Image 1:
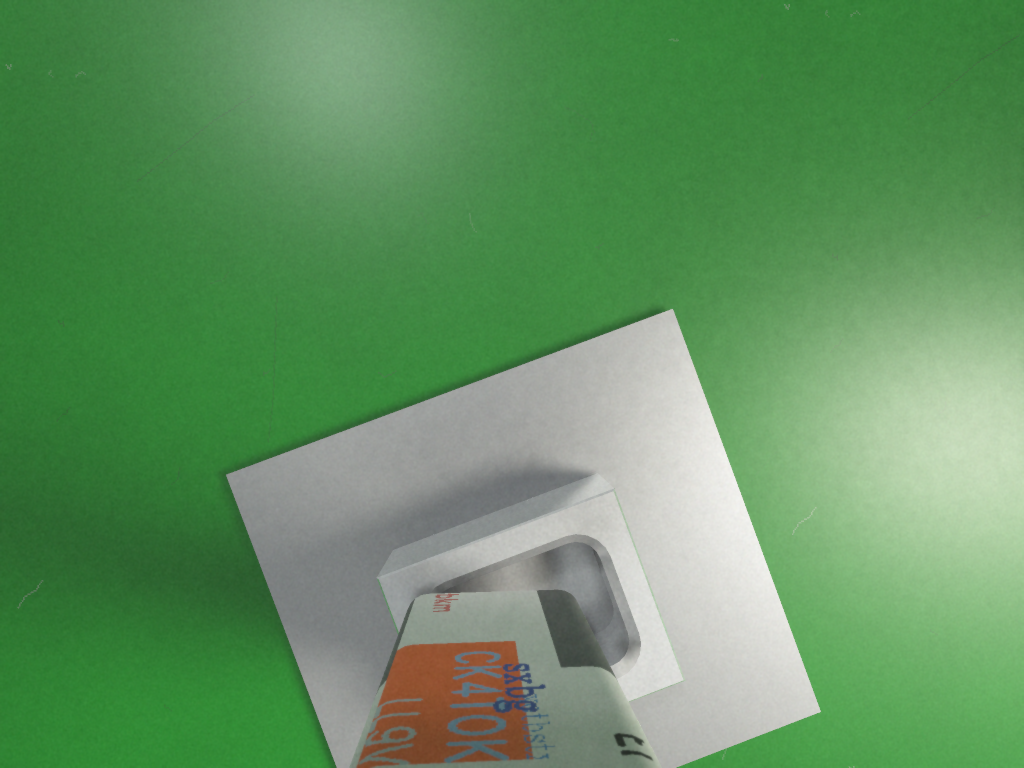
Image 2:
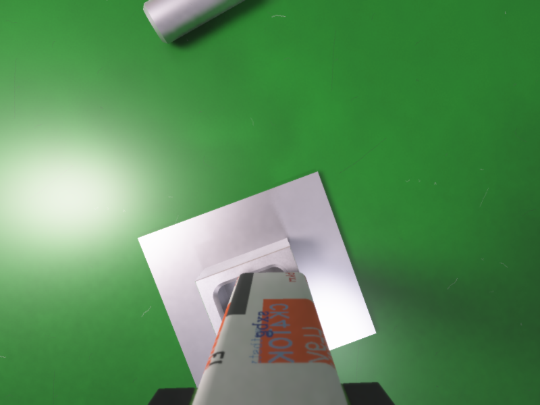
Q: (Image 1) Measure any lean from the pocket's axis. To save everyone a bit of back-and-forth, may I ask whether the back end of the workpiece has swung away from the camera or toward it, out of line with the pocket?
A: Toward
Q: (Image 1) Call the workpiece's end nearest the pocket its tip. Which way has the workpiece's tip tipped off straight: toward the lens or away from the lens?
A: Away from the lens, by 2.5°.
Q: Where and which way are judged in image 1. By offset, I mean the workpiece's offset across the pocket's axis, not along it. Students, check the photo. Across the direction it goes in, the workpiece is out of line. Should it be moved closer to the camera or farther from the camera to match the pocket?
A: Closer
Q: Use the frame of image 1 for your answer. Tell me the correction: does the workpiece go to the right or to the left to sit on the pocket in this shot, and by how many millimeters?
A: To the right, 8 millimeters
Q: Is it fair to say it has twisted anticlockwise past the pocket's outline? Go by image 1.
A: No
